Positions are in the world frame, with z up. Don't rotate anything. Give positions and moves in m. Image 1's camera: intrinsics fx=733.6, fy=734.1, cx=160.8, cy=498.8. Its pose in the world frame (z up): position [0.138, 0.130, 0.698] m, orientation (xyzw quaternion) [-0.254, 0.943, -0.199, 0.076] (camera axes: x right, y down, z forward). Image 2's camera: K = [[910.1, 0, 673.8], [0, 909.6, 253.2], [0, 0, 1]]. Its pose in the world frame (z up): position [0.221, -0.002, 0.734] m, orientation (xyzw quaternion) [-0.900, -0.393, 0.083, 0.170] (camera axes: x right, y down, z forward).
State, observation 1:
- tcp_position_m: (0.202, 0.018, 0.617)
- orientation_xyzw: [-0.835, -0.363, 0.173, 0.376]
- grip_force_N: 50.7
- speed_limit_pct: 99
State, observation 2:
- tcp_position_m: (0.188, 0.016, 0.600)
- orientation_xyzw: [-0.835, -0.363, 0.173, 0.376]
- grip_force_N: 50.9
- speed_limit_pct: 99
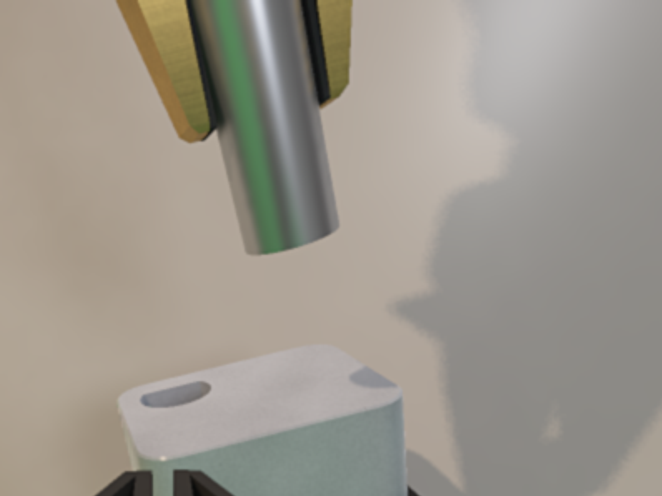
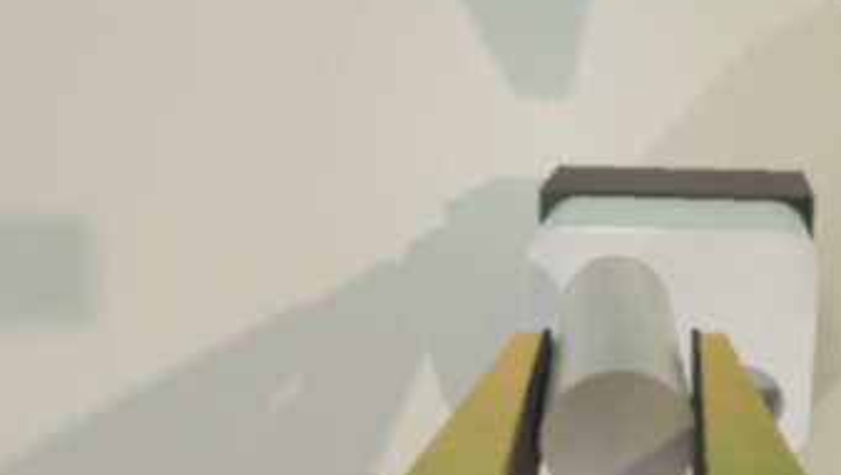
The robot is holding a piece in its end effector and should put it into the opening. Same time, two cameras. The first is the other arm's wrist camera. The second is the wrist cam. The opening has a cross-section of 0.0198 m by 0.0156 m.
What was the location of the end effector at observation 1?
(0.202, 0.018, 0.617)
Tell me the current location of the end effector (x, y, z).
(0.188, 0.016, 0.600)
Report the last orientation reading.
[-0.835, -0.363, 0.173, 0.376]
